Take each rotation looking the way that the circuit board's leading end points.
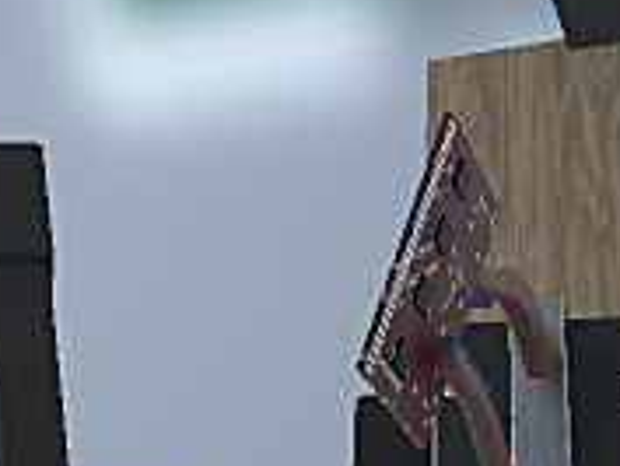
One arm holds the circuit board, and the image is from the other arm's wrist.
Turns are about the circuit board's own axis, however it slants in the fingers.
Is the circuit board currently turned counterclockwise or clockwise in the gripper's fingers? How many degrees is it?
15° counterclockwise
